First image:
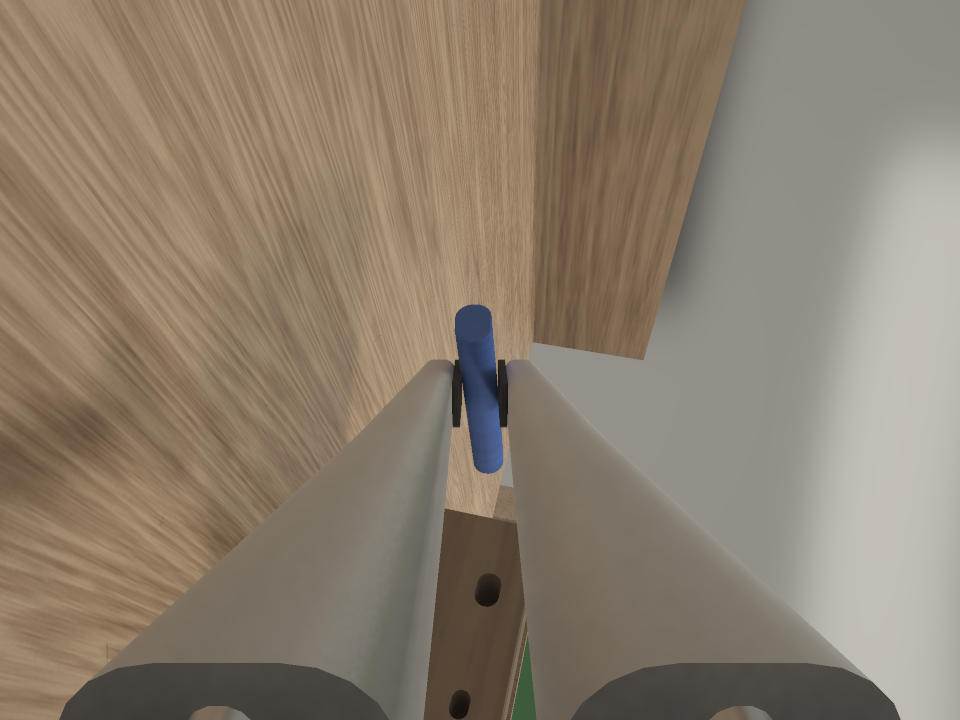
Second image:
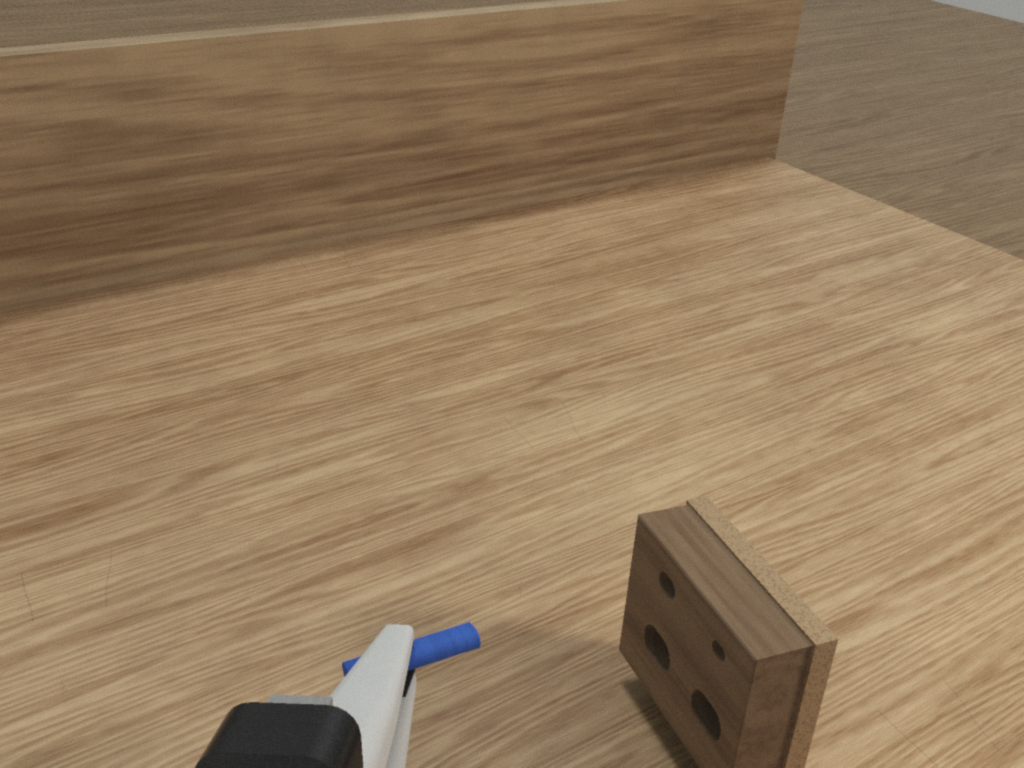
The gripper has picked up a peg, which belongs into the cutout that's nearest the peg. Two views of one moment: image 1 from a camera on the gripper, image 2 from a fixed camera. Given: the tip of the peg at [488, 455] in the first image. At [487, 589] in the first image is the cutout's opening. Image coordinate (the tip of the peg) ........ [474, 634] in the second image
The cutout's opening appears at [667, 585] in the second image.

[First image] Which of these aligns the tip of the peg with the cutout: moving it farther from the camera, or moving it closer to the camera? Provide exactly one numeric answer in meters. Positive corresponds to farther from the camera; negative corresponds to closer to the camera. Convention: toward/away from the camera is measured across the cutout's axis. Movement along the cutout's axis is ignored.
0.0030
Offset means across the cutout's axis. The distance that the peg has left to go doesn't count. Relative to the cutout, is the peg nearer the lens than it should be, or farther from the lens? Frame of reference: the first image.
Nearer
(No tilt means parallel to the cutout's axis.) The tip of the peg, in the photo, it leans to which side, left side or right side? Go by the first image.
right
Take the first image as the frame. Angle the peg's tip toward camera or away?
toward
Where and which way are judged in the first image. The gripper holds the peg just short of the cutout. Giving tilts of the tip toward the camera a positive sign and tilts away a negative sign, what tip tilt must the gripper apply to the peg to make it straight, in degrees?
+2°
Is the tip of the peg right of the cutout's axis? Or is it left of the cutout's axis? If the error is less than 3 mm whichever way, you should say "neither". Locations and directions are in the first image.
neither
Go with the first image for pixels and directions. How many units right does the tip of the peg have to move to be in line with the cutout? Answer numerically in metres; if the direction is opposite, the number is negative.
0.0005
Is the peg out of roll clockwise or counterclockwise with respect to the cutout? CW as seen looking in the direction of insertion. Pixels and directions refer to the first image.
counterclockwise
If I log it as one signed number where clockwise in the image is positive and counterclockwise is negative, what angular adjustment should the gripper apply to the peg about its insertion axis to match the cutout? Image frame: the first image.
14°
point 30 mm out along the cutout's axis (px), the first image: [488, 545]
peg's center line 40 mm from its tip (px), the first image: [476, 350]
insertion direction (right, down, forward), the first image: [0.00, 0.71, 0.71]
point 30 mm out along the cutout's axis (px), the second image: [598, 600]
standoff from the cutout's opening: 0.0816 m
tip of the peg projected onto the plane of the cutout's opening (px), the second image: [670, 590]
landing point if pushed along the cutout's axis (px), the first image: [486, 597]
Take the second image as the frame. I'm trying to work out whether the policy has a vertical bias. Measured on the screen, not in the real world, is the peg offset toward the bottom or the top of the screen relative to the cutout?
Bottom
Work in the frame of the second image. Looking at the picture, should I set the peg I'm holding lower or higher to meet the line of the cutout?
higher
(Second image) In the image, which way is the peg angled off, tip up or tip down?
Tip up
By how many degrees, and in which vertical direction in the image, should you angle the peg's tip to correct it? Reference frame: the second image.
5° down
